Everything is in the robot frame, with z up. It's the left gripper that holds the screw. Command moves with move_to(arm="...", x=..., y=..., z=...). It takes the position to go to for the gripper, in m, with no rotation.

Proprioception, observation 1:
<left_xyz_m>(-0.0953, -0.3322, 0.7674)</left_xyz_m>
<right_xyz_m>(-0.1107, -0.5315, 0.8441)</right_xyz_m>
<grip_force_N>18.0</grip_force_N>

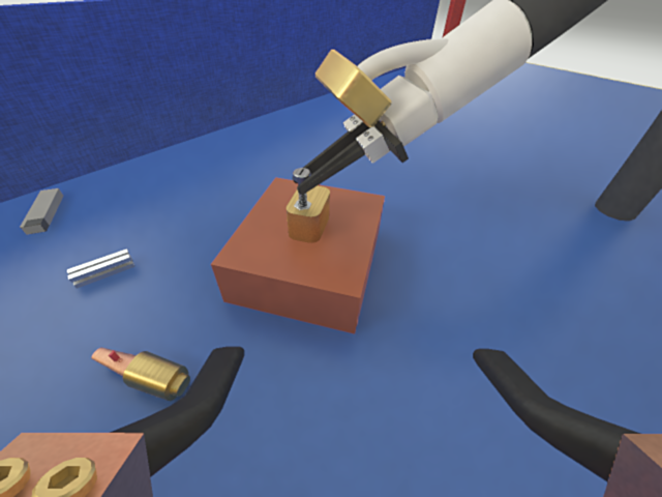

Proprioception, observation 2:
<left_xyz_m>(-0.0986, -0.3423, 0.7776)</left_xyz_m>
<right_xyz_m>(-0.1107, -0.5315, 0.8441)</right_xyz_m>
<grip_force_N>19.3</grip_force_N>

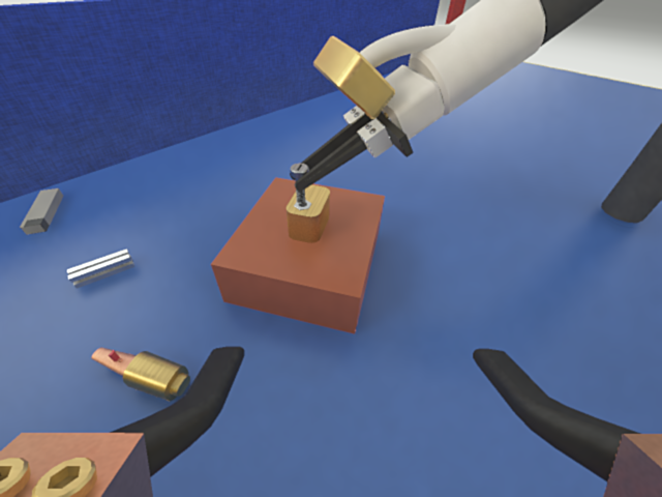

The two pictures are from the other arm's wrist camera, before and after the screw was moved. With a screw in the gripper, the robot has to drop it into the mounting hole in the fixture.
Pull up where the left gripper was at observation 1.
(-0.0953, -0.3322, 0.7674)
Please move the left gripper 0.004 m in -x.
move_to(arm="left", x=-0.1026, y=-0.3423, z=0.7776)
